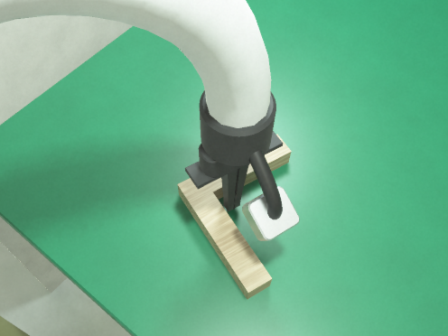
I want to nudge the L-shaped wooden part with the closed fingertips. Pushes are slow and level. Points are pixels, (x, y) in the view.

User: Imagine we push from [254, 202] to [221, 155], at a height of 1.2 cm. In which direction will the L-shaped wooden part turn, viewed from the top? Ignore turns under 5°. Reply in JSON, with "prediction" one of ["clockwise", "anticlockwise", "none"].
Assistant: {"prediction": "anticlockwise"}
